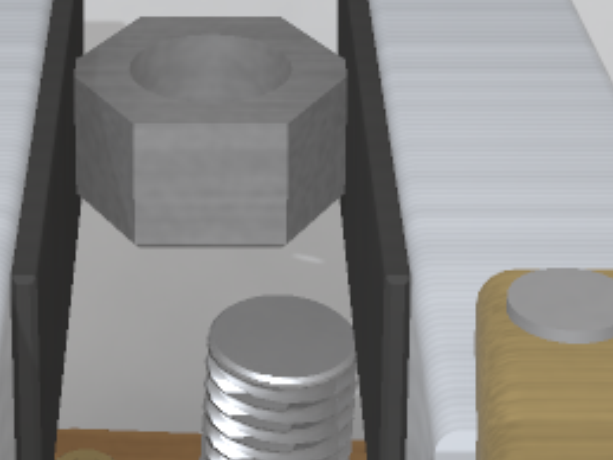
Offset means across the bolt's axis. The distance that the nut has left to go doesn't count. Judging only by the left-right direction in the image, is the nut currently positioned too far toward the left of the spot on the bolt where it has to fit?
Yes

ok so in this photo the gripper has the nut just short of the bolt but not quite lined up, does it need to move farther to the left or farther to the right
farther to the right

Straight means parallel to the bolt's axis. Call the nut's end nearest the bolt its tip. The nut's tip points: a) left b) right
b

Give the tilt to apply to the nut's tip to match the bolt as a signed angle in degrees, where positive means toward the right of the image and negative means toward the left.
-3°

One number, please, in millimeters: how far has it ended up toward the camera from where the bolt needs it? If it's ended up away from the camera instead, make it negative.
-3 mm

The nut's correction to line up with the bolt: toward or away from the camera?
Toward

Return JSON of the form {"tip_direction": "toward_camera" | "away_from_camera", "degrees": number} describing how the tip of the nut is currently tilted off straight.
{"tip_direction": "toward_camera", "degrees": 4}
